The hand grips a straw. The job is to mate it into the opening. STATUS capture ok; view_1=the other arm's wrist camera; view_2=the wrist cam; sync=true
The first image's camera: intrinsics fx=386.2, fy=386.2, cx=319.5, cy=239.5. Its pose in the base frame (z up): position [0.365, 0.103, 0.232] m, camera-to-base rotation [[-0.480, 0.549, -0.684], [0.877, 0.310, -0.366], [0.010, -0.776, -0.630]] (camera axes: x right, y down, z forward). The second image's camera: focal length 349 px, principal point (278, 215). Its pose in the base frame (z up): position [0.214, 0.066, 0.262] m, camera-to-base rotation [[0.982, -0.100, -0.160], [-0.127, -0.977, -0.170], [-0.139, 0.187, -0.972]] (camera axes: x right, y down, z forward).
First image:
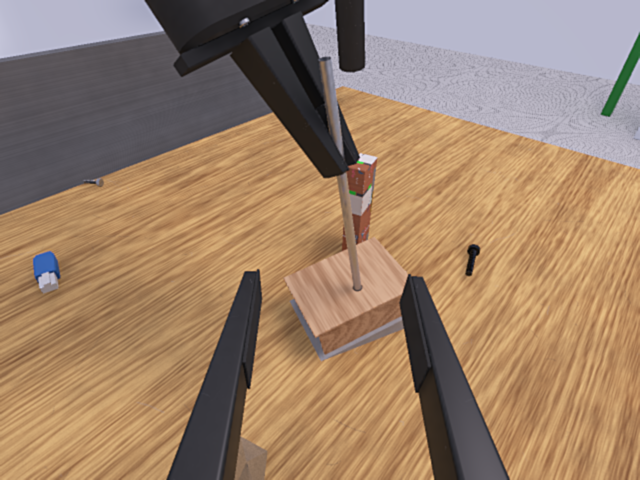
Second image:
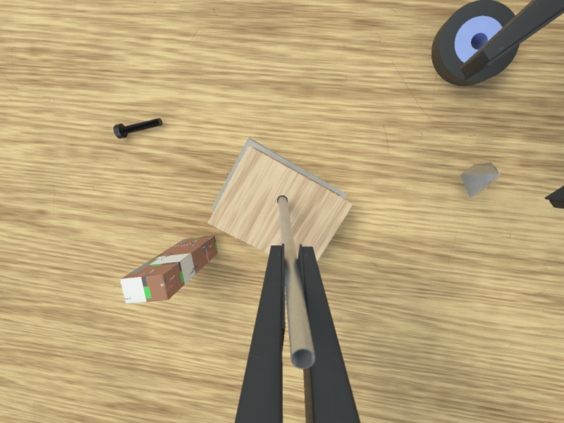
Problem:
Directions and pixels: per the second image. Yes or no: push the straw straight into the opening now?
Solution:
Yes. It's lined up and straight, so slide it straight in.
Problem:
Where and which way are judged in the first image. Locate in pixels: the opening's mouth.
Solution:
(357, 287)
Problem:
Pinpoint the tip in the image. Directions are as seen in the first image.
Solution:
(357, 286)
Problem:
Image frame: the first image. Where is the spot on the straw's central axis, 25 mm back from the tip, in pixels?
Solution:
(354, 263)
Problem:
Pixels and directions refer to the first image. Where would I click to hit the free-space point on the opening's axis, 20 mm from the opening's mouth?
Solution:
(354, 269)
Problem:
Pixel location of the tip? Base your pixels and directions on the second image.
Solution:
(282, 200)
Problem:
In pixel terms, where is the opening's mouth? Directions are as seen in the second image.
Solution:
(282, 200)
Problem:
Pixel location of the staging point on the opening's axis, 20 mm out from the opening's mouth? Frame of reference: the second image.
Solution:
(283, 208)
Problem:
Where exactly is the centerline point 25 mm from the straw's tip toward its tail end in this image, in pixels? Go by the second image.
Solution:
(283, 210)
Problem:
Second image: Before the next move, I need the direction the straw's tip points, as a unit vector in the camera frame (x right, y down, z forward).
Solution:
[-0.02, -0.28, 0.96]
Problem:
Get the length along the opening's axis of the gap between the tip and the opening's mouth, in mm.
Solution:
0.5
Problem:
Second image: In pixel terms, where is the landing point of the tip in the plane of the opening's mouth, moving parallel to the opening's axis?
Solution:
(282, 200)
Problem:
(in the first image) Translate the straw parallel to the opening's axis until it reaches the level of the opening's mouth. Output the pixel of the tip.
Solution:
(357, 287)
